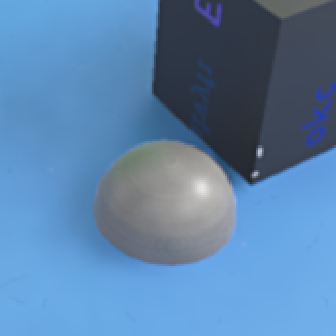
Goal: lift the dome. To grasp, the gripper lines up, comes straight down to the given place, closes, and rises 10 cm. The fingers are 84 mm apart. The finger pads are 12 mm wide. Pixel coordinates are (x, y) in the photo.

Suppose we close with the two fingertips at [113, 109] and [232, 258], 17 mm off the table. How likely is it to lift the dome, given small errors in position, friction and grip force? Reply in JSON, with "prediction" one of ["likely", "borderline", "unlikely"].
{"prediction": "unlikely"}
